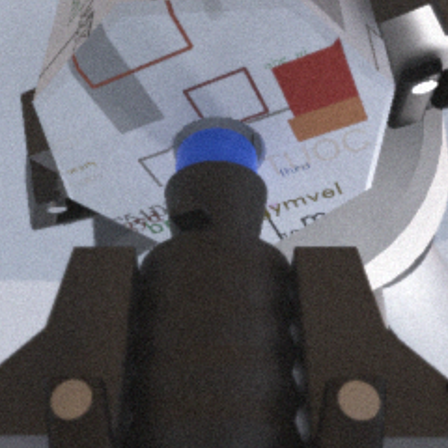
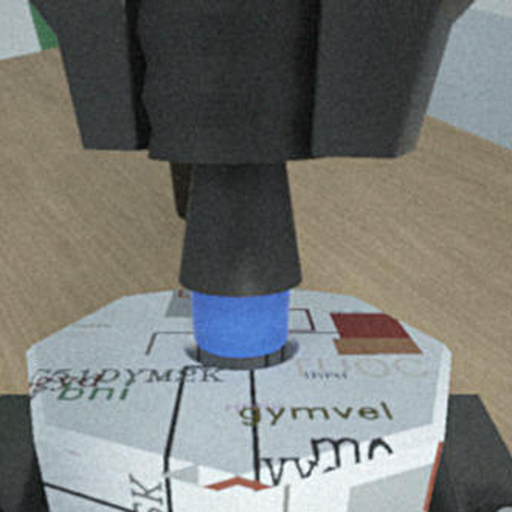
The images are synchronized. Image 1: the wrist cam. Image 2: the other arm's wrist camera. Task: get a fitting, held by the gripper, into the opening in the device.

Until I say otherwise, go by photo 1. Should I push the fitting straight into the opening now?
Yes. It's lined up and straight, so push it straight in.

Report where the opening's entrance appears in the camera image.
[217, 153]

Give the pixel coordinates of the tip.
[216, 155]

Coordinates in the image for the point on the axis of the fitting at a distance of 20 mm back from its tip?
[215, 249]

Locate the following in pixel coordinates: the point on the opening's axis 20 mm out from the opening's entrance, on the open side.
[217, 246]

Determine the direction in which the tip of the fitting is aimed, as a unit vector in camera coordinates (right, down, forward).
[0.02, -0.81, 0.58]

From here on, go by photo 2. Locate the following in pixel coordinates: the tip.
[240, 337]

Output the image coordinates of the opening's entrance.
[240, 344]

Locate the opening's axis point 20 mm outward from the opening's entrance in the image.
[241, 202]

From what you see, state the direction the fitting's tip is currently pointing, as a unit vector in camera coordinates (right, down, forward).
[0.01, 0.89, 0.46]

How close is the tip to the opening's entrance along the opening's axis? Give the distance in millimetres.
0.9 mm

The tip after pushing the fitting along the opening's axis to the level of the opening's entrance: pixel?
[240, 343]

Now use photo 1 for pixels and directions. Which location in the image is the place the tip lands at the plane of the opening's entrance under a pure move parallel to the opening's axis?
[216, 152]
